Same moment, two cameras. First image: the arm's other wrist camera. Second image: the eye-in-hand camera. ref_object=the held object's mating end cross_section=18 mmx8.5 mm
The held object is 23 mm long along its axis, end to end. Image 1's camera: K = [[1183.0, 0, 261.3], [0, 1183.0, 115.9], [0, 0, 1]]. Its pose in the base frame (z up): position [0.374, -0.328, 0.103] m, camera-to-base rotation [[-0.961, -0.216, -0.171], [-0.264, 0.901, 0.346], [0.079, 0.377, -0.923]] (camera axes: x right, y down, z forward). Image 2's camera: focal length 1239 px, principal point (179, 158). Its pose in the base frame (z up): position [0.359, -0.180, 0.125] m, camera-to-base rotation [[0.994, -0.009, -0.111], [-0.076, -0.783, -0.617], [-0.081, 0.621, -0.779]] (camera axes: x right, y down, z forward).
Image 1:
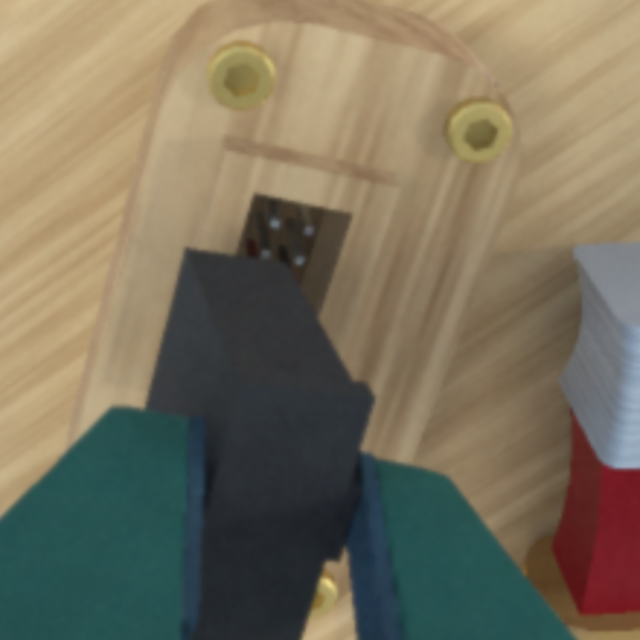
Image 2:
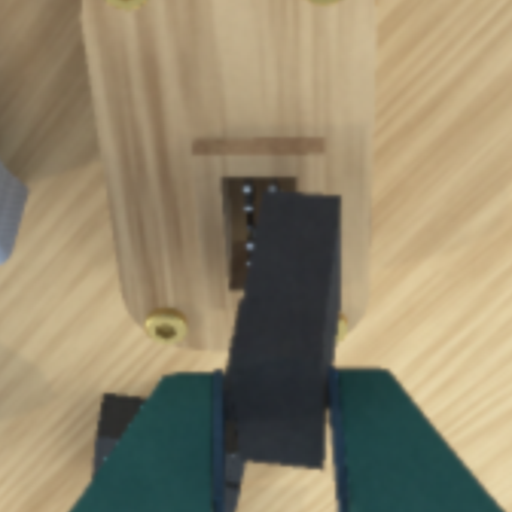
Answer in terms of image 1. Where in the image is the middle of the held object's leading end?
(209, 353)
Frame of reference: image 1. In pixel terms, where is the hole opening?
(274, 295)
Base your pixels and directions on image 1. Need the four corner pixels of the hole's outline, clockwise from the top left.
(253, 192), (353, 213), (294, 391), (199, 374)
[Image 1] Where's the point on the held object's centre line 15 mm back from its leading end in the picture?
(246, 456)
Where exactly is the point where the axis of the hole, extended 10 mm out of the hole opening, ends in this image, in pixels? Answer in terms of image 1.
(286, 362)
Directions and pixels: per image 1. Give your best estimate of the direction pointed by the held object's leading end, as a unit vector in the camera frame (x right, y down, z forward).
[-0.22, -0.30, 0.93]
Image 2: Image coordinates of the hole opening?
(261, 236)
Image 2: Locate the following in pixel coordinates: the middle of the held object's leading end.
(304, 245)
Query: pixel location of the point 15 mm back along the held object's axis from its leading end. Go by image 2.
(287, 352)
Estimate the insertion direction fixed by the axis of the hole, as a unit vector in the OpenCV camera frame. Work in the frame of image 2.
[0.08, -0.62, 0.78]
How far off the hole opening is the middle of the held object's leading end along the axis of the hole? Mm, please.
5.4 mm
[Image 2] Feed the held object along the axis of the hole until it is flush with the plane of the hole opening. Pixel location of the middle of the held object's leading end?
(304, 214)
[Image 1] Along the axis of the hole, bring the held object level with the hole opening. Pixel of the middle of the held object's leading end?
(206, 318)
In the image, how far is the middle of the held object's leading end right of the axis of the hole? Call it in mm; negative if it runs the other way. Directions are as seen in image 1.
-6.1
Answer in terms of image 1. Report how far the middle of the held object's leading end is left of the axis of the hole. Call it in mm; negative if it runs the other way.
6.1
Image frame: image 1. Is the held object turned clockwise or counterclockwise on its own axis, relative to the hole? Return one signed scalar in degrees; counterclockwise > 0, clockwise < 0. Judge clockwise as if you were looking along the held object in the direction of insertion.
0
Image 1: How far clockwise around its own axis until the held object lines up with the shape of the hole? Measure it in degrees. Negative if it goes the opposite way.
0
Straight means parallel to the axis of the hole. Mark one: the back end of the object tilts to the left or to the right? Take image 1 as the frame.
right
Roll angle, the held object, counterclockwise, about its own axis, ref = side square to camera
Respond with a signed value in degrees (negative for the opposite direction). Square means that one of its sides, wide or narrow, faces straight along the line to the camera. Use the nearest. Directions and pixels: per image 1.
-31
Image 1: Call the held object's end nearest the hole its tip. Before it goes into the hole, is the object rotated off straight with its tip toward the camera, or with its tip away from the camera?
It's rotated with its tip away from the camera.
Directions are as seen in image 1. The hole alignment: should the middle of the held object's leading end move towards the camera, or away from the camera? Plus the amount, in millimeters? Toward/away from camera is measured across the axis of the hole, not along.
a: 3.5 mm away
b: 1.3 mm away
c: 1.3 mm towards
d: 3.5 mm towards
c
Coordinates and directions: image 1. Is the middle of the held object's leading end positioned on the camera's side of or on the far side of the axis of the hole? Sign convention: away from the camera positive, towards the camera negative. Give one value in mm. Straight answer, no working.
1.3
